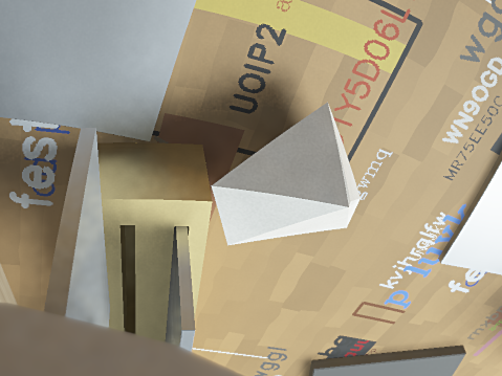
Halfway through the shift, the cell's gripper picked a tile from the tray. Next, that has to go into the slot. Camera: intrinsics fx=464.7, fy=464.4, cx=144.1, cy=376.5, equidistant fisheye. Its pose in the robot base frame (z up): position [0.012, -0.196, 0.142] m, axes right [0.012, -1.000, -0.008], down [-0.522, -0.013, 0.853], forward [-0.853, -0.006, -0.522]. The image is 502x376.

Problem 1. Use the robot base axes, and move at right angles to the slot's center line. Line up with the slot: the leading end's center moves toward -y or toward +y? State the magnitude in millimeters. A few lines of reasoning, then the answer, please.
Move to the right ≈ 11.0 mm, along [-0.08, -1.00, 0.00]
Move further from the camera ≈ 40.9 mm, along [-1.00, 0.08, 0.00]
y: 11.0 × -1.0 + 40.9 × 0.08 = -7.7 mm
Answer: -y, 7.7 mm
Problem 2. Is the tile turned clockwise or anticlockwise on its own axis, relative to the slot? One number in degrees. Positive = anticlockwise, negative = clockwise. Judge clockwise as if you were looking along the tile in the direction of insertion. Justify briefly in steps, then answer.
Across its leading end, its midline runs from (91, 233) to (104, 233)
Matched to the slot, that would run from (91, 233) to (104, 233)
So it's rolled about 0°
Answer: 0
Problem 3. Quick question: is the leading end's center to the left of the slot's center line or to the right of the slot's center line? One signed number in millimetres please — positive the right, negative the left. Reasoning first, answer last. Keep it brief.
Leading end at (97, 233), slot at (129, 300)
Gap along the axis ≈ 11.9 mm
Pushed straight in, it lands at (101, 207)
Its miss has a component of 34.2 px to the left
Scale that way ≈ 3.11 px/mm
Offset = 34.2 / 3.11 = 11.0 mm
Answer: -11.0
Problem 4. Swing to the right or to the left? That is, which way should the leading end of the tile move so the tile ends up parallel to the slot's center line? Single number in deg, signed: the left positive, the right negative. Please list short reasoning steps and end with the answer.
Leading end at (97, 233)
20 mm back along its center line: (91, 290)
If it were straight, that would be at (91, 287)
The difference has a component of 0.6 px to the left
At about 4.07 px/mm, that's 0.6 / 4.07 = 0.1 mm
Its back end leans asin(0.1 / 20) = 0° that way
Answer: 0
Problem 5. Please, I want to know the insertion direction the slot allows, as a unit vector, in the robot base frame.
[0.00, 0.00, -1.00]
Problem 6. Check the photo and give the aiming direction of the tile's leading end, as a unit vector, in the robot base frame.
[0.06, -0.01, -1.00]
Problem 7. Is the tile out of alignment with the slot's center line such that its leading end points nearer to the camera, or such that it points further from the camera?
Nearer
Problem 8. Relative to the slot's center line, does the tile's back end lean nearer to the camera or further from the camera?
Further
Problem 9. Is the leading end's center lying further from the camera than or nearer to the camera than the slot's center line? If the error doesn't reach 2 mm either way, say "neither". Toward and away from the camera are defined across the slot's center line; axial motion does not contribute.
Nearer
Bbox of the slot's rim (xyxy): [120, 225, 135, 354]
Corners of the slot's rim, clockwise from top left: (120, 225), (135, 225), (135, 354), (125, 354)
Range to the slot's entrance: 16.6 cm
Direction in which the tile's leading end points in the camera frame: [0.02, -0.88, 0.47]
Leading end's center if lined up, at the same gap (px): (128, 326)
